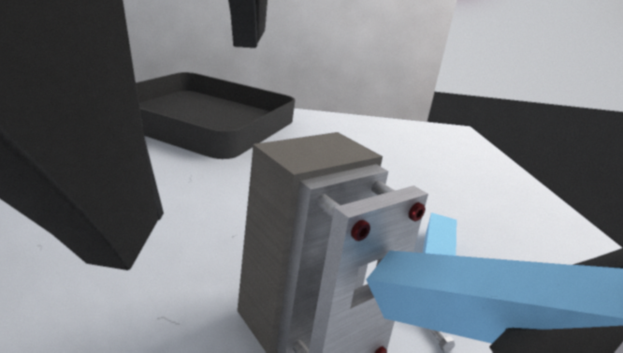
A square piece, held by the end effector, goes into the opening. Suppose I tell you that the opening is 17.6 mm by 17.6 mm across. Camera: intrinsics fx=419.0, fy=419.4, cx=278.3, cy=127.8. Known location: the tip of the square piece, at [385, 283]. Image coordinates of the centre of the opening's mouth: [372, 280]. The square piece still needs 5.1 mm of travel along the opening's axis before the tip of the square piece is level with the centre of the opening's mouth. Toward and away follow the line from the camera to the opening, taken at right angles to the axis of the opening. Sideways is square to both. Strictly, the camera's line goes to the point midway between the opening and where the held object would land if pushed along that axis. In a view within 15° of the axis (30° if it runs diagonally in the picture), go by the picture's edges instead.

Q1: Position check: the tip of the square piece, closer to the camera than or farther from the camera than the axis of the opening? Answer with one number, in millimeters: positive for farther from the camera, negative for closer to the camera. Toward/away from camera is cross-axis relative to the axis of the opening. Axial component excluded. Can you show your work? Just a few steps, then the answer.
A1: Tip at [385, 283], opening at [372, 280]
Gap along the axis ≈ 5.1 mm
Pushed straight in, it lands at [374, 274]
Its miss has a component of 2.7 px closer to the camera
Scale that way ≈ 1.46 px/mm
Offset = 2.7 / 1.46 = 1.8 mm
Answer: -1.8

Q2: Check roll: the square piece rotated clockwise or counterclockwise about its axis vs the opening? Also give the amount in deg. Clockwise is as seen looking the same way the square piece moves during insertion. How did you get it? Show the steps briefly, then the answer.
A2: Across its tip, its midline runs from [377, 265] to [393, 300]
Matched to the opening, that would run from [381, 262] to [389, 304]
So it's rolled about 19° counterclockwise
Answer: Counterclockwise, 19 deg

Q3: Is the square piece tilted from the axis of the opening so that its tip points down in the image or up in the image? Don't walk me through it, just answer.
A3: Down

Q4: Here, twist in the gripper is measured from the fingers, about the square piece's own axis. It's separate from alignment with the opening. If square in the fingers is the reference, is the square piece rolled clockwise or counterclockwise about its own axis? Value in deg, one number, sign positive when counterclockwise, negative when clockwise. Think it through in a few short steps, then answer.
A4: Across its tip, its midline runs from [377, 265] to [393, 300]
Square in the fingers, that would run from [377, 265] to [392, 301]
So it's rolled about 2° counterclockwise
Answer: +2

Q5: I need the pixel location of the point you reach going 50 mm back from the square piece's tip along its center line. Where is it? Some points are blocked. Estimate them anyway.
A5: [550, 308]

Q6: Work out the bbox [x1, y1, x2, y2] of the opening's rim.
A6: [349, 253, 394, 309]

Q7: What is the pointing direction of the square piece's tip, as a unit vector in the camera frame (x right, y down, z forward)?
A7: [-0.62, 0.16, 0.77]

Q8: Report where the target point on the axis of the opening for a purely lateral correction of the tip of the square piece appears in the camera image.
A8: [383, 290]
